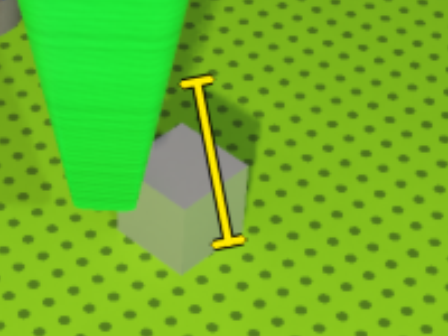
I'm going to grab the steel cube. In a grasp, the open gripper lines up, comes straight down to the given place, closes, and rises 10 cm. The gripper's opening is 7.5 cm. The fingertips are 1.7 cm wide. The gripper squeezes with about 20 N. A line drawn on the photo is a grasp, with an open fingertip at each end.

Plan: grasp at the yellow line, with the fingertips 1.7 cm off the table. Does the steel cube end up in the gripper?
No
